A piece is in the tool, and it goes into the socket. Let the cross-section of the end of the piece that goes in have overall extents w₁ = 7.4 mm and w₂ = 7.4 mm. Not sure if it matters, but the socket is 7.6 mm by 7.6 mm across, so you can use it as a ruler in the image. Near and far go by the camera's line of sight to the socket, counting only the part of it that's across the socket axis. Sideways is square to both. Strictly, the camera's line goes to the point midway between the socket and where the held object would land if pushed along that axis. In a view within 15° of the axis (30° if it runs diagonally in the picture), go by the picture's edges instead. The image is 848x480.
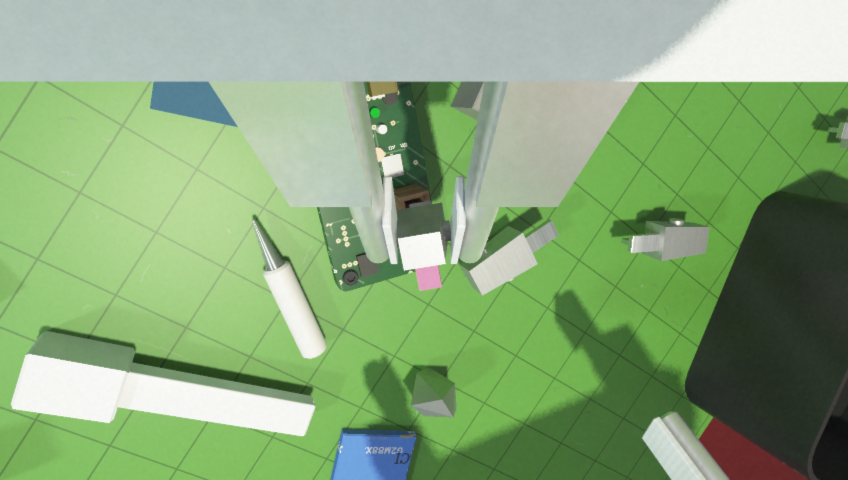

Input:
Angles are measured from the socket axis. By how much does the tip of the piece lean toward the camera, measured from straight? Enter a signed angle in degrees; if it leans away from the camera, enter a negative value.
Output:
-14°

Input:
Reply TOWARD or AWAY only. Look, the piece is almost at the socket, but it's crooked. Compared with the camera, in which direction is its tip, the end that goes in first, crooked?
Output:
AWAY

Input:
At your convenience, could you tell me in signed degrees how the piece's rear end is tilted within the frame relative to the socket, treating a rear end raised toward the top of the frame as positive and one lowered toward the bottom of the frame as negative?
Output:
-14°
